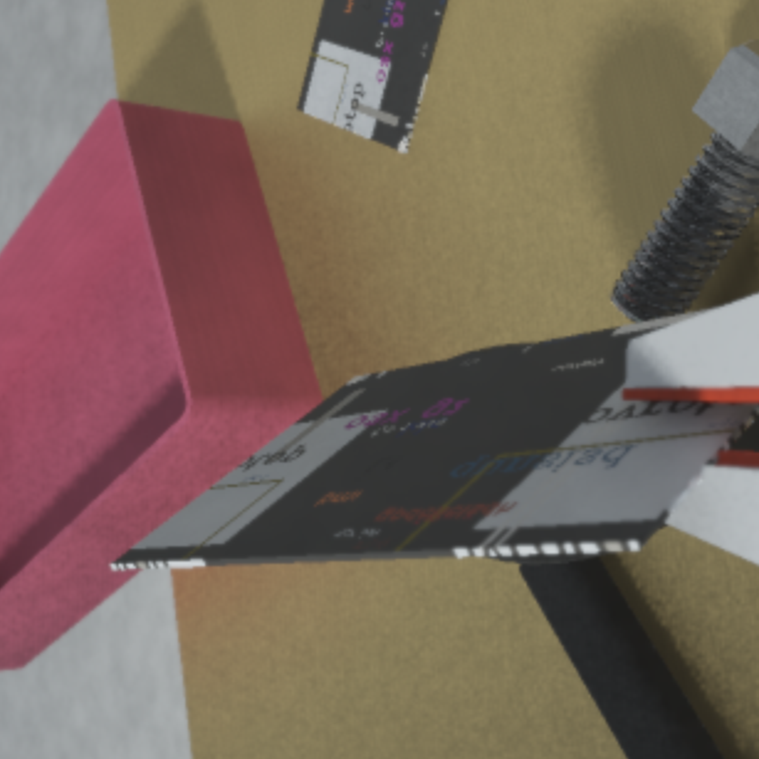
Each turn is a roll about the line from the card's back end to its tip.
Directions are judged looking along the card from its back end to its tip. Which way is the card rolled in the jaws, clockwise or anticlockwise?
anticlockwise
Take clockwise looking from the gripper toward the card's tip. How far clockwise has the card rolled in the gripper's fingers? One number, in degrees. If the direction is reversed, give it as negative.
-30.6
